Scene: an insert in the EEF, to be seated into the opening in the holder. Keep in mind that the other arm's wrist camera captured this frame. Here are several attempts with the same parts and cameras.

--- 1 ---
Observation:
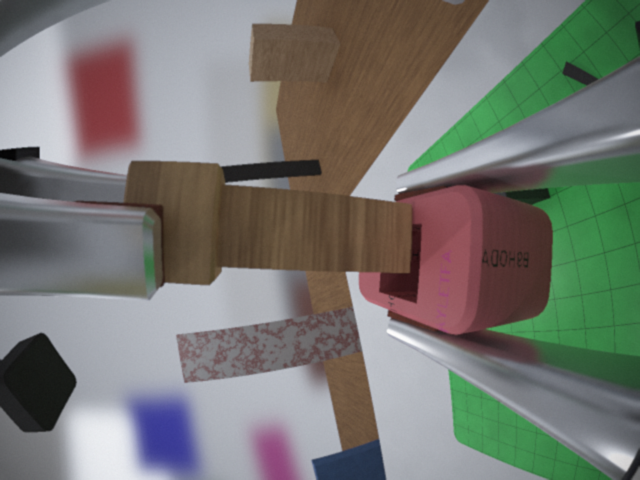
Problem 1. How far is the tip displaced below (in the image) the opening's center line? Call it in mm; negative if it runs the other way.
-6.4
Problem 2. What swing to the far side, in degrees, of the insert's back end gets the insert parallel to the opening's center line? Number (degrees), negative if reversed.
-1
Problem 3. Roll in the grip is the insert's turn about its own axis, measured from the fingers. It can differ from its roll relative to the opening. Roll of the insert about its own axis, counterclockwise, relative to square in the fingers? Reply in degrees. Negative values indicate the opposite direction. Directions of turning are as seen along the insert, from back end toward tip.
20
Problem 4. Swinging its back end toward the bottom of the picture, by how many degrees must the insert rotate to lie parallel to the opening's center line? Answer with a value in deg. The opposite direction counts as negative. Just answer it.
0
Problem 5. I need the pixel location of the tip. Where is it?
(395, 239)
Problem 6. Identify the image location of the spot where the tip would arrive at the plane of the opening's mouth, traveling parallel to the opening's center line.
(396, 239)
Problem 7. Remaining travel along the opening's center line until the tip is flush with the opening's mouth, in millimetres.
0.3 mm

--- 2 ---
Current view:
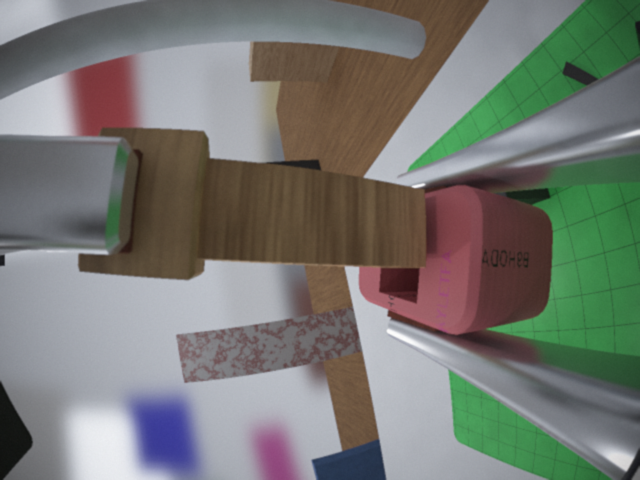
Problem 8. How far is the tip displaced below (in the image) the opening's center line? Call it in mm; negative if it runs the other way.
-8.2
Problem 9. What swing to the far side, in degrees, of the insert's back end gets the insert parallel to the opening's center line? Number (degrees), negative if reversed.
3
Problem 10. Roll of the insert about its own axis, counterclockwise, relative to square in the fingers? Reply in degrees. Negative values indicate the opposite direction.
4
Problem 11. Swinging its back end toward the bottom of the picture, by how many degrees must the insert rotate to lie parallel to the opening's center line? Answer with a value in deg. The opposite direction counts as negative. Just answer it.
0
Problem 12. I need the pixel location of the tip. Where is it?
(405, 232)
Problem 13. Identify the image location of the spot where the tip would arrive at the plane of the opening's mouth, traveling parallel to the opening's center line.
(415, 233)
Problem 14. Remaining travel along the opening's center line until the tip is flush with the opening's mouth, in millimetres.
3.4 mm

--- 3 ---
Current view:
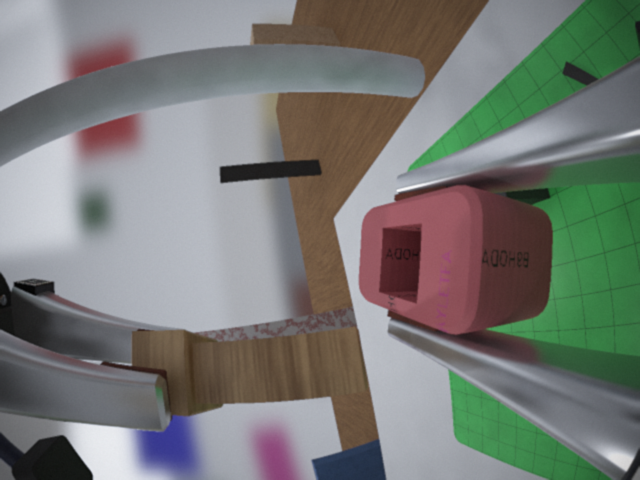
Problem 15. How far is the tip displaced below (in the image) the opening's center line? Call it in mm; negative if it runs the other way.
28.4
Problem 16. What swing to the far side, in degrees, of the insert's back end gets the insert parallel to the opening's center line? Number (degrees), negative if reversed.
-18
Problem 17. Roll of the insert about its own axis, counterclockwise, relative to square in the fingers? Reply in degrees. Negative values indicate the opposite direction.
27
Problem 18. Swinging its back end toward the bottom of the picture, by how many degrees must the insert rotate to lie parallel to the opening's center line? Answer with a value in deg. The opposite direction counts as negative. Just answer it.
-7
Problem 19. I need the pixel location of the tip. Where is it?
(360, 359)
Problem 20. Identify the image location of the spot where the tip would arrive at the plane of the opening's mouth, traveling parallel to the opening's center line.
(384, 356)
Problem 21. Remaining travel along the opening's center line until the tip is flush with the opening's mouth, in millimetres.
8.1 mm

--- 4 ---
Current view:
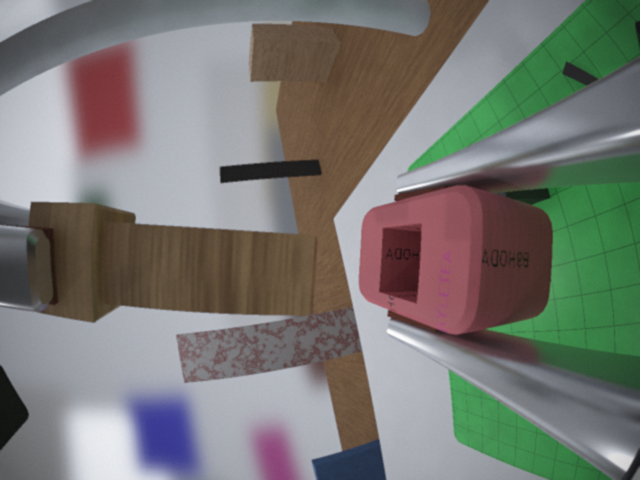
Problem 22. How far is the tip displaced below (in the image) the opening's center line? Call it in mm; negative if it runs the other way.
3.5
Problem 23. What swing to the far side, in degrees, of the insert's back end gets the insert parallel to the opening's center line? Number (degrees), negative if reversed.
0
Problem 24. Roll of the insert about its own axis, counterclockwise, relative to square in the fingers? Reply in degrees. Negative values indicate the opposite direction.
6
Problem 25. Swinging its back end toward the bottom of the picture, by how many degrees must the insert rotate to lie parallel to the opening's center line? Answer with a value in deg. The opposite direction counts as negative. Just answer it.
0
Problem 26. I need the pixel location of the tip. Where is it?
(306, 271)
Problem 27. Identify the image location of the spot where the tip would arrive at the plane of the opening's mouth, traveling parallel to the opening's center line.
(397, 273)
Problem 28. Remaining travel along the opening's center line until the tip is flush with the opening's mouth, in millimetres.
27.1 mm

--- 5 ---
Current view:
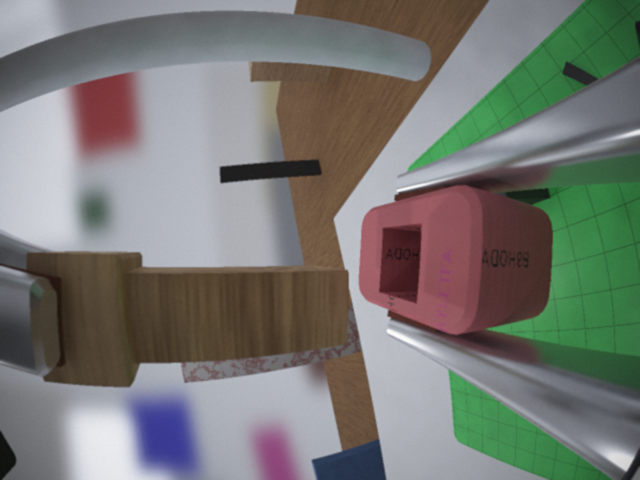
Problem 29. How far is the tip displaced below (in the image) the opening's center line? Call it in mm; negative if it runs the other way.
11.2
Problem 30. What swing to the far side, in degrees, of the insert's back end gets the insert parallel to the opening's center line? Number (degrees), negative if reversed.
9
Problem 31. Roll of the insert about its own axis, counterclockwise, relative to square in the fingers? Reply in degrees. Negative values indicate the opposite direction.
0
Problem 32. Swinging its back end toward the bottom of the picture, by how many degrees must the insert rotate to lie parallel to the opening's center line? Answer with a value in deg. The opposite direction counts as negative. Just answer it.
-4
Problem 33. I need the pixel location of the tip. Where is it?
(331, 301)
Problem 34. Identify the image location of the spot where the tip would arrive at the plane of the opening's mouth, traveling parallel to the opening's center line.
(394, 300)
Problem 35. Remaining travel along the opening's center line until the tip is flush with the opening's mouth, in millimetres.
19.6 mm

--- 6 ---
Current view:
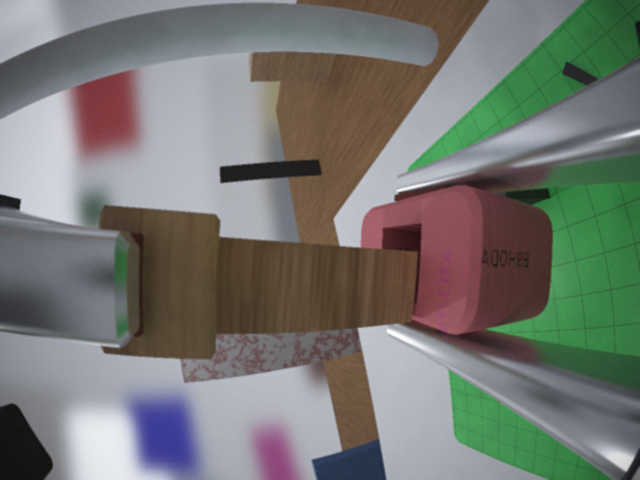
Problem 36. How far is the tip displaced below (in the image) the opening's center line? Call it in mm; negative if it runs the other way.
6.2
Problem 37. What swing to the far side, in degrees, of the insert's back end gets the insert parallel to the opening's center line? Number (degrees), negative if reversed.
8
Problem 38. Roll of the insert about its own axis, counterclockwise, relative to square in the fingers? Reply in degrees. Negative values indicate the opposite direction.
0
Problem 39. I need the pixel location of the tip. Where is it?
(395, 283)
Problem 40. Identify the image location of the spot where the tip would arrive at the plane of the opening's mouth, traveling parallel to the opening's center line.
(399, 283)
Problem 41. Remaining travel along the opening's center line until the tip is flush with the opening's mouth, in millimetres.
1.4 mm
